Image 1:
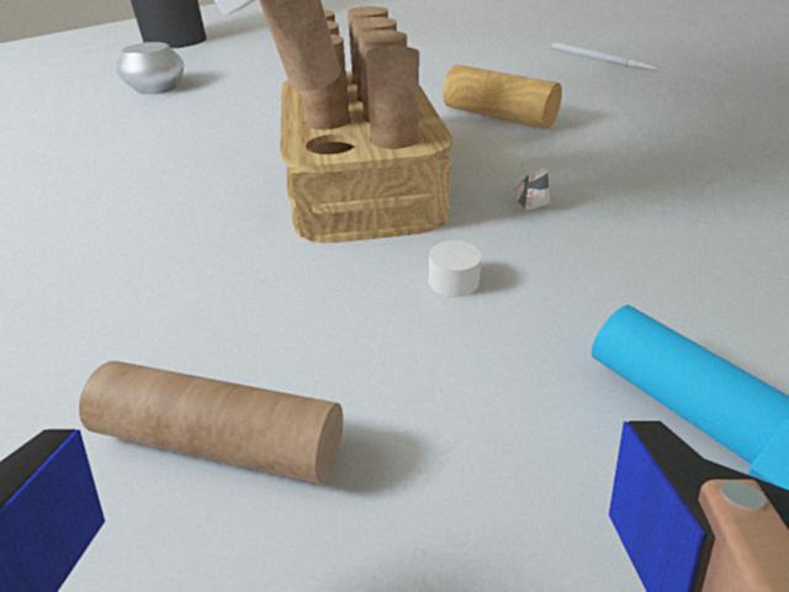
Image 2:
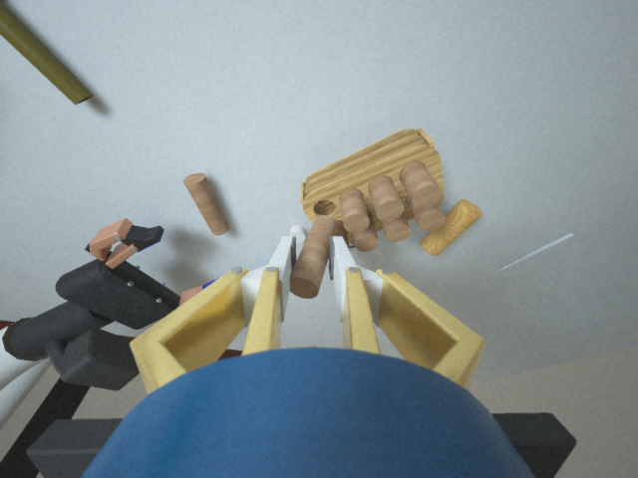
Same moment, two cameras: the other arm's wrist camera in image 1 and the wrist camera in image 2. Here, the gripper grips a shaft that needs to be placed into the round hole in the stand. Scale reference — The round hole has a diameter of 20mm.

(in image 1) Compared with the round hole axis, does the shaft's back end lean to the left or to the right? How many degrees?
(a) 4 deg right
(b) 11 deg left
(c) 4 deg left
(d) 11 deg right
b
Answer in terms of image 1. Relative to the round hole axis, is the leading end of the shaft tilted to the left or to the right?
right
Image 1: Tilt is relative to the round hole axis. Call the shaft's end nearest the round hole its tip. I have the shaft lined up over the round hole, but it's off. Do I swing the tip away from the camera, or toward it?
Toward the camera.
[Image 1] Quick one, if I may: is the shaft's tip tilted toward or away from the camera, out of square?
Away
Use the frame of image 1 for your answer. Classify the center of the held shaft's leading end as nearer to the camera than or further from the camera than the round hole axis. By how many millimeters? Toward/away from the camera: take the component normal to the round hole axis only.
further, 1.5 mm
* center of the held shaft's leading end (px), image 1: (315, 76)
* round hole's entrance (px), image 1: (331, 144)
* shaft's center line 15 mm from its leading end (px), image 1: (301, 35)
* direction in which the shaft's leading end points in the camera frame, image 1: [0.19, 0.62, 0.76]
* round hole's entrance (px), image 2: (324, 209)
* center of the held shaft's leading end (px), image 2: (325, 225)
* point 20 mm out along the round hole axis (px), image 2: (325, 224)
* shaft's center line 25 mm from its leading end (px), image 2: (318, 246)
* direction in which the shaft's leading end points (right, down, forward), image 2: [0.23, -0.62, 0.74]
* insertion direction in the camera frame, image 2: [-0.01, -0.71, 0.70]
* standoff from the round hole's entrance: 25.3 mm
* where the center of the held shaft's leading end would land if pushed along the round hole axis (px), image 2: (324, 205)
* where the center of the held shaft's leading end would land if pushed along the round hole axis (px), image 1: (322, 143)
